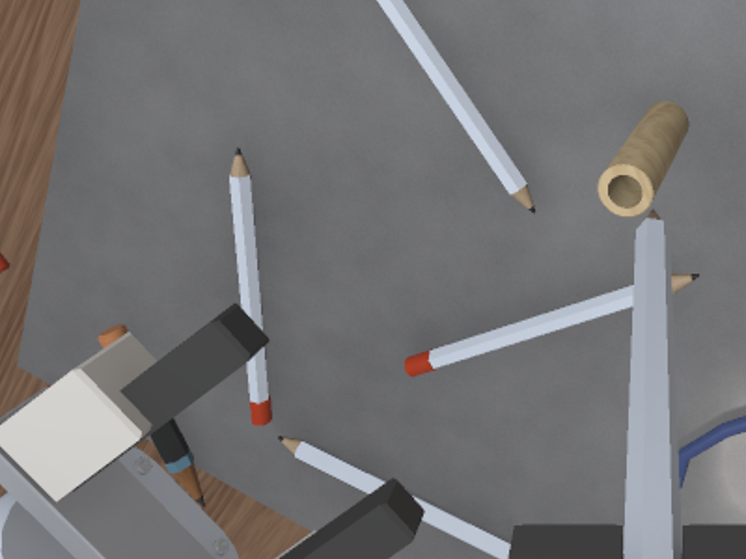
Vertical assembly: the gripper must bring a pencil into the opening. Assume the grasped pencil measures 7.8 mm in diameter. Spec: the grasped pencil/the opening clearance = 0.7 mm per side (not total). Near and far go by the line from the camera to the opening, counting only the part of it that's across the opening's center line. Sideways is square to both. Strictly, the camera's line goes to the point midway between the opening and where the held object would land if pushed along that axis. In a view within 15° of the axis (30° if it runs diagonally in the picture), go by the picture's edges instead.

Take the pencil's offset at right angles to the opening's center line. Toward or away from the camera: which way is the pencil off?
Toward the camera
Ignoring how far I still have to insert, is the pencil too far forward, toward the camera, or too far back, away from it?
It's too far forward.
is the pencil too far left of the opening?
no
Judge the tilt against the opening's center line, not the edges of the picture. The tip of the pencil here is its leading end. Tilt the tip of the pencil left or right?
Right
